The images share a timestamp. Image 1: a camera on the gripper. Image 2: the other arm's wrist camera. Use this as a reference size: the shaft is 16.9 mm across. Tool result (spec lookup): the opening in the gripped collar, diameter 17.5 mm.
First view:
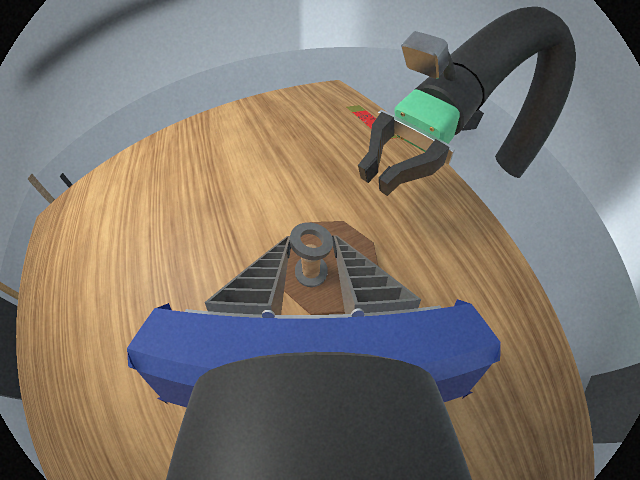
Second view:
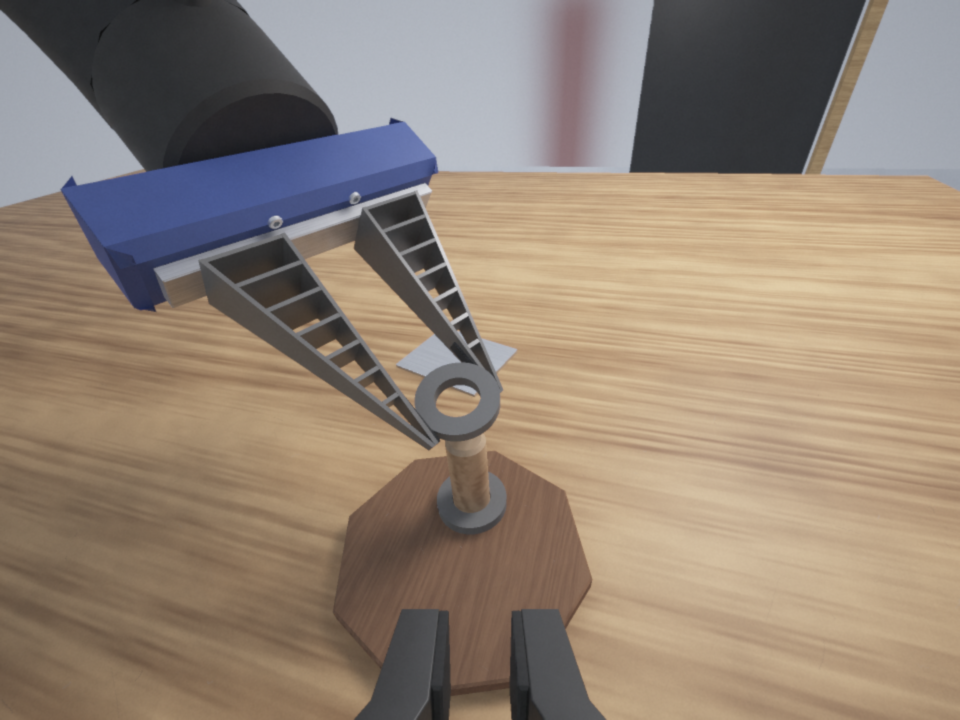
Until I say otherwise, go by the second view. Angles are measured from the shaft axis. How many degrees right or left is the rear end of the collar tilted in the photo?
2° left.
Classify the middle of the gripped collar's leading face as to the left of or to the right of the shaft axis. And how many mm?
left, 1 mm
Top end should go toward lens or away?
away
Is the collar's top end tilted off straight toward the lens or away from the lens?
Toward the lens, 16 degrees.
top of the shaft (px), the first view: (310, 252)
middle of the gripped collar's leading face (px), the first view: (310, 242)
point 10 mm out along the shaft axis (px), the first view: (310, 246)
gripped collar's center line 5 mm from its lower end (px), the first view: (312, 238)
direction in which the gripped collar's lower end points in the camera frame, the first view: [-0.23, 0.63, 0.74]
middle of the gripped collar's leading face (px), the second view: (458, 404)
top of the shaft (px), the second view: (464, 438)
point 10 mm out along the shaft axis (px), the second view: (462, 420)
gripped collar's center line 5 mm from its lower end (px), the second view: (457, 397)
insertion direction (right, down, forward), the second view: [0.06, 0.80, 0.60]
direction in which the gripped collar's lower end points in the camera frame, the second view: [0.06, 0.60, 0.79]
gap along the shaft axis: 18 mm
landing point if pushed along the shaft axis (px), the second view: (462, 436)
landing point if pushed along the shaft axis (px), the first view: (310, 253)
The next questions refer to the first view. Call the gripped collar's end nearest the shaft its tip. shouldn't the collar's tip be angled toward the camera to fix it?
no
